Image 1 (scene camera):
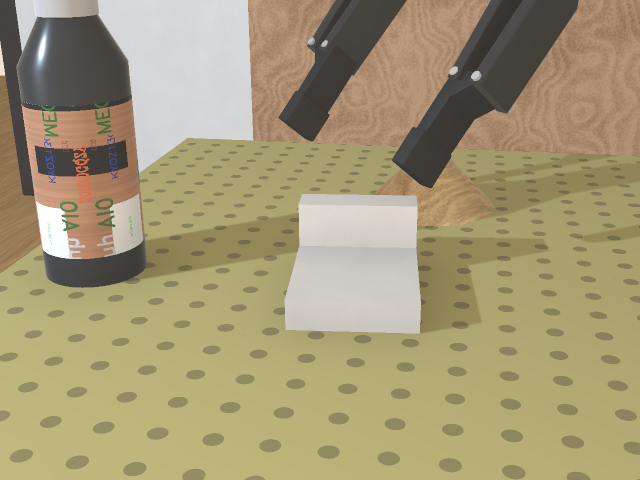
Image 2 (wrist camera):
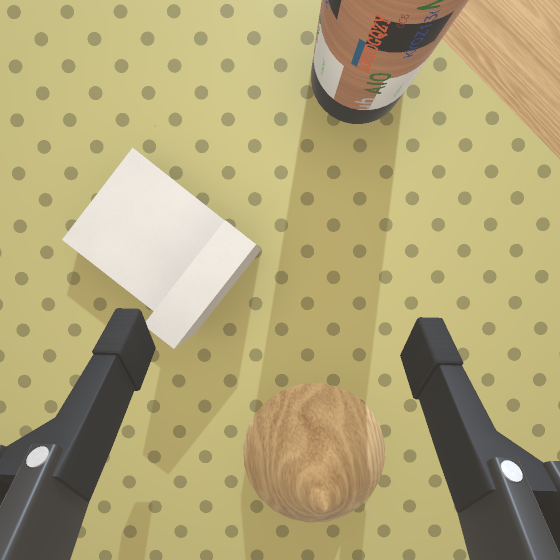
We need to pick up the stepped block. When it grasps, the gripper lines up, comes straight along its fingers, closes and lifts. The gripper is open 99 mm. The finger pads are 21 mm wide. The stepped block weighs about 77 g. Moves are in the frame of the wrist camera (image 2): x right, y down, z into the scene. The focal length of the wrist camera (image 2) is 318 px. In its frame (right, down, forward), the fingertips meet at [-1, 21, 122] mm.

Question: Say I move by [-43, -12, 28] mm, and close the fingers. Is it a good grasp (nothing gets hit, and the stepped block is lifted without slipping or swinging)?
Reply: Yes

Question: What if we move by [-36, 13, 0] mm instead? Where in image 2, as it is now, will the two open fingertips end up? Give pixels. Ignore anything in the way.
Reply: [56, 362] and [314, 370]

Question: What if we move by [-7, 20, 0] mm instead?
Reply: [131, 381] and [389, 389]

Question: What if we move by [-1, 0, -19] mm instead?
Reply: [123, 338] and [428, 347]

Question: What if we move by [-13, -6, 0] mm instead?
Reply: [116, 312] and [374, 320]
